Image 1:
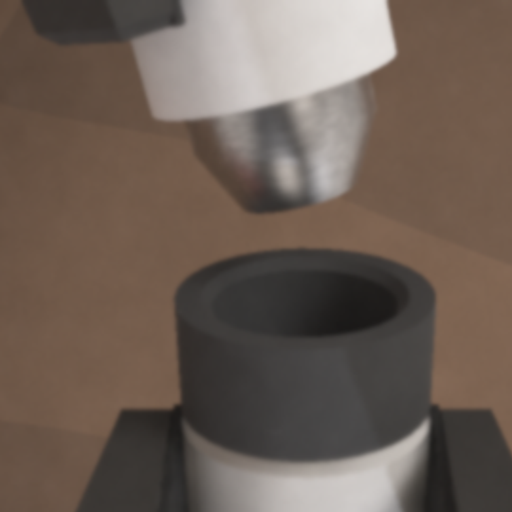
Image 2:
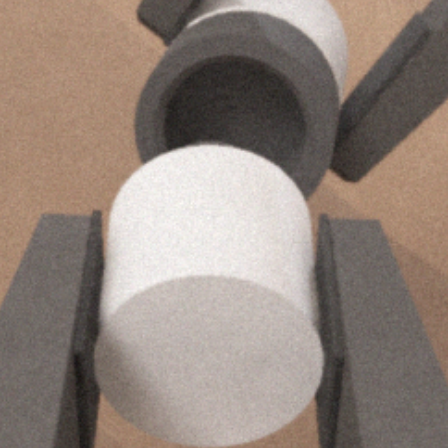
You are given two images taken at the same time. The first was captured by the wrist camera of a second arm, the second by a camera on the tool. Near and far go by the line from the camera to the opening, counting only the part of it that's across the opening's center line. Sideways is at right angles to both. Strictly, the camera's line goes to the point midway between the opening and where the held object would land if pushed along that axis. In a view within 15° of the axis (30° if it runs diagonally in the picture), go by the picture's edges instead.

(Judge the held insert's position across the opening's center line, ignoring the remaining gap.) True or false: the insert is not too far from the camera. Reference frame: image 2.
False
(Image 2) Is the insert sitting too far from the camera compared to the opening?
Yes
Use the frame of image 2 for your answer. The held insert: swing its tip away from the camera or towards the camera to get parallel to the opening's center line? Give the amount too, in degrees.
away, 8 deg
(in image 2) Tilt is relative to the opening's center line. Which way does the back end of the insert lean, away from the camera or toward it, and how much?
Away from the camera, 8 degrees.
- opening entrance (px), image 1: [305, 294]
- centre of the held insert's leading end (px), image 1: [299, 192]
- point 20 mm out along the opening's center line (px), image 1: [303, 69]
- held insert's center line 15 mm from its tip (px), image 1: [258, 21]
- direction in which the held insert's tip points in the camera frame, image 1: [0.23, 0.86, 0.46]
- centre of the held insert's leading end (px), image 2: [210, 182]
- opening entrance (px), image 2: [233, 134]
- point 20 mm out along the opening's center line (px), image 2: [207, 199]
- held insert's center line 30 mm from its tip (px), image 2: [208, 355]
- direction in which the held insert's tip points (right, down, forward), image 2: [0.01, -0.64, 0.77]
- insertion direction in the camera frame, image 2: [0.15, -0.48, 0.87]
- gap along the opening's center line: 8.5 mm
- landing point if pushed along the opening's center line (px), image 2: [221, 155]
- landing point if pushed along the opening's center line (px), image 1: [300, 282]
